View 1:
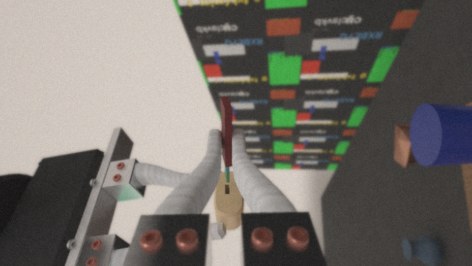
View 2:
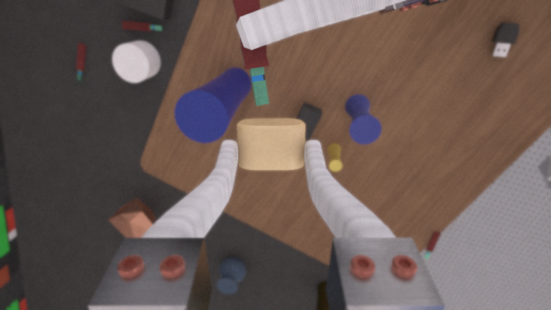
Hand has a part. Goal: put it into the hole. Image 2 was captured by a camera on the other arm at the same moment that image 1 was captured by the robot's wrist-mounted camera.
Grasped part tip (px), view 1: (227, 179)
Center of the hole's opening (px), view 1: (227, 189)
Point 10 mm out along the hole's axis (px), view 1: (227, 177)
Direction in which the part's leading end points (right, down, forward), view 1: [-0.01, 0.76, 0.65]
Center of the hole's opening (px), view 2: (266, 122)
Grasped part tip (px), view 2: (262, 104)
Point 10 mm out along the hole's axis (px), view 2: (266, 94)
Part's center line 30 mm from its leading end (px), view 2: (247, 13)
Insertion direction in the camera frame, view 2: [0.00, 0.95, 0.31]
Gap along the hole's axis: 6 mm
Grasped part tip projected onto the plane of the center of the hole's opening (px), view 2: (262, 122)
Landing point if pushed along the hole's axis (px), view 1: (227, 186)
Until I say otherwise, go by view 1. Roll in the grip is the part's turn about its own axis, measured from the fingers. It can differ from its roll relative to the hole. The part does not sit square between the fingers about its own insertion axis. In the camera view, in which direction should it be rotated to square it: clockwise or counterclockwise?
Clockwise
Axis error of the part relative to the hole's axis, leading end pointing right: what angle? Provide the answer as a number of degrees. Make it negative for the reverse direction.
-1
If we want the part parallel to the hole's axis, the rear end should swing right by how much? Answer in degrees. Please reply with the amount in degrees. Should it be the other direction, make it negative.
-1
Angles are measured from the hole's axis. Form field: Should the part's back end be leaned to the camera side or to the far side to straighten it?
The back end should be leaned 8° to the camera side.
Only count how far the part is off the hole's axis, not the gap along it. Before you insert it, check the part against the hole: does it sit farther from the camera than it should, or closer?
Farther
